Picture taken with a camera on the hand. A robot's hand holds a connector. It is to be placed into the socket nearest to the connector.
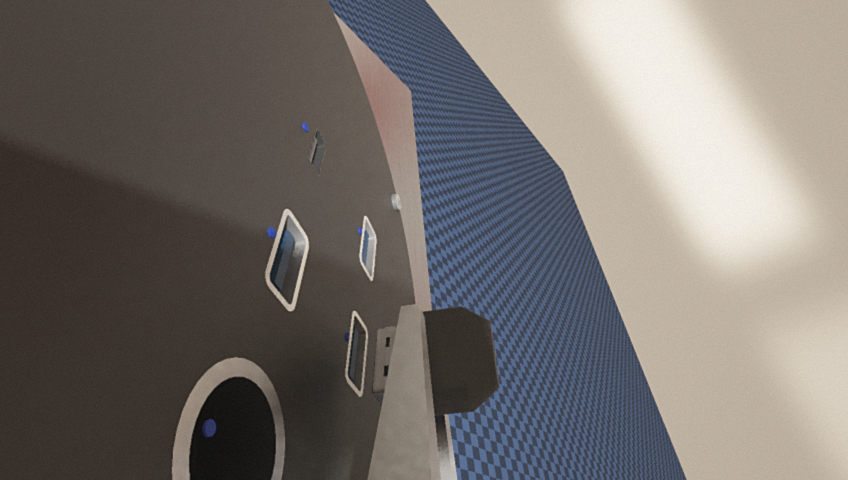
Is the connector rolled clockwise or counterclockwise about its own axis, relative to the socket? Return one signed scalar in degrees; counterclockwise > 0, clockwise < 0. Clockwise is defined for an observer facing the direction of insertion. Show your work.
Across its tip, its midline runs from [376, 401] to [381, 336]
Matched to the socket, that would run from [377, 401] to [381, 335]
So it's rolled about 1° clockwise
Final answer: -1

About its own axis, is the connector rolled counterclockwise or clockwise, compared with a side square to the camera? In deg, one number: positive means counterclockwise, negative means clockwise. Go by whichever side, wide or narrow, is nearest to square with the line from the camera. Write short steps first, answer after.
Across its tip, its midline runs from [376, 401] to [381, 336]
Square to the camera, that would run from [382, 404] to [376, 330]
So it's rolled about 32° clockwise
Final answer: -32

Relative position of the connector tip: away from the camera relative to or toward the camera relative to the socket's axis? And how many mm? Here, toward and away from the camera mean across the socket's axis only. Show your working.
Tip at [379, 366], socket at [357, 352]
Gap along the axis ≈ 6.4 mm
Pushed straight in, it lands at [353, 370]
Its miss has a component of 6.4 px toward the camera
Scale that way ≈ 1.57 px/mm
Offset = 6.4 / 1.57 = 4.1 mm
Final answer: toward, 4.1 mm

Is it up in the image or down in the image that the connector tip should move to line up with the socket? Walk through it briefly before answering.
Tip at [379, 366], socket at [357, 352]
Gap along the axis ≈ 6.4 mm
Pushed straight in, it lands at [353, 370]
Its miss has a component of 17.6 px down in the image
Scale that way ≈ 4.36 px/mm
Offset = 17.6 / 4.36 = 4.0 mm
Final answer: up

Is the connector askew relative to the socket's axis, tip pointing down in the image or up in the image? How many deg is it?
up, 2°
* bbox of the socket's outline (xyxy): [346, 313, 366, 393]
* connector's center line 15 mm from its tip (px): [444, 359]
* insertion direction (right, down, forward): [-0.96, 0.20, 0.19]
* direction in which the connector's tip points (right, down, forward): [-0.98, 0.16, 0.15]
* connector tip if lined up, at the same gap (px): [382, 348]
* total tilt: 3°
